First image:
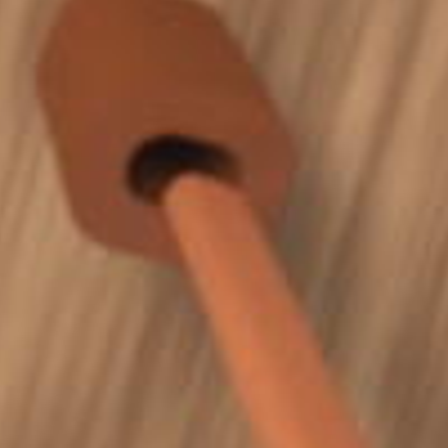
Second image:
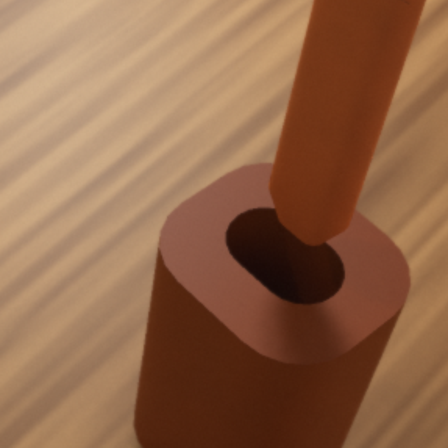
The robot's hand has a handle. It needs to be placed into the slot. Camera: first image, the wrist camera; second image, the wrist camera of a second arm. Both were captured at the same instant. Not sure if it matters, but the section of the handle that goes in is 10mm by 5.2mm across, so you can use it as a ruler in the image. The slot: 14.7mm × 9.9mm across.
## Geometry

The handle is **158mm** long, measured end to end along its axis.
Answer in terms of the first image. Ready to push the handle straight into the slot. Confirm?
Yes. It's lined up and straight, so guide it straight in.
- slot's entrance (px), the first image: (184, 175)
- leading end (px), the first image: (199, 189)
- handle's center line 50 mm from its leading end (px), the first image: (304, 426)
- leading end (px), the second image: (302, 226)
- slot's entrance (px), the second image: (284, 254)
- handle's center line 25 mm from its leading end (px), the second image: (352, 53)
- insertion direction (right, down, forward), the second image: [-0.05, 0.59, 0.81]
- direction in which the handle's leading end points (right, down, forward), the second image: [-0.05, 0.59, 0.81]
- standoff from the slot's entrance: 5 mm
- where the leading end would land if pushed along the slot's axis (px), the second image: (293, 254)
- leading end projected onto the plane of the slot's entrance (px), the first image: (192, 170)
